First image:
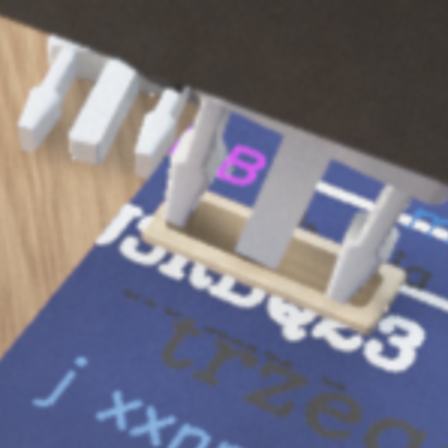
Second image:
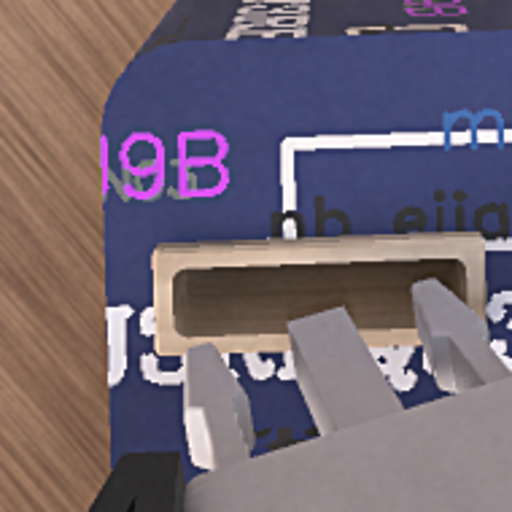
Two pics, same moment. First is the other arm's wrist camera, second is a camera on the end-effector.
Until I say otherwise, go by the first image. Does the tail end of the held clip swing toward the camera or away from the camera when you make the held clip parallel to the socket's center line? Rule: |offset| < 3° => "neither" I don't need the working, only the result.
Away
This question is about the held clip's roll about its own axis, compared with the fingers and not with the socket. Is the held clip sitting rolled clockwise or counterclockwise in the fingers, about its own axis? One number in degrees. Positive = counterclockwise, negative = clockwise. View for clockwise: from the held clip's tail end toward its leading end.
8
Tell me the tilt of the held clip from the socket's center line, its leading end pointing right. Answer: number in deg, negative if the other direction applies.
-13
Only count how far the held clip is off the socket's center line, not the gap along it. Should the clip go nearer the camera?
No
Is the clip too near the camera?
Yes
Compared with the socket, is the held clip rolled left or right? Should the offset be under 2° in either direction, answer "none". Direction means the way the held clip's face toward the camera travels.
Right
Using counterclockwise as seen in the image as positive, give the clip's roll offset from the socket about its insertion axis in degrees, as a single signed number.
8
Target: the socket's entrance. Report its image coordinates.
[272, 249]
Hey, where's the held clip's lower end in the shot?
[262, 245]
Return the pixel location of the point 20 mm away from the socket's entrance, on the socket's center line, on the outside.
[284, 133]
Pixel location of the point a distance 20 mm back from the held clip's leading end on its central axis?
[310, 144]
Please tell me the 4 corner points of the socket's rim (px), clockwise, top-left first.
[187, 193], [387, 274], [364, 311], [160, 226]
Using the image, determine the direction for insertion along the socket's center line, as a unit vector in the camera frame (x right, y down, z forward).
[0.03, 0.52, 0.85]
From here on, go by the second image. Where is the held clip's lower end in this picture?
[318, 340]
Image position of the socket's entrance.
[320, 297]
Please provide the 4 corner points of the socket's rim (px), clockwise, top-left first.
[171, 269], [466, 257], [468, 326], [173, 338]
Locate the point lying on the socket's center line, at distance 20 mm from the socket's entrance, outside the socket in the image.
[316, 394]
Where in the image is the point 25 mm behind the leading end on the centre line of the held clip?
[388, 476]
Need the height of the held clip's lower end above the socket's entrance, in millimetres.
3 mm
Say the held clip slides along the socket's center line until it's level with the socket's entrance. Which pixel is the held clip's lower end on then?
[319, 325]
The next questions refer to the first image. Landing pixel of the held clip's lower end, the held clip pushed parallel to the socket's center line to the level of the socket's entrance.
[260, 263]
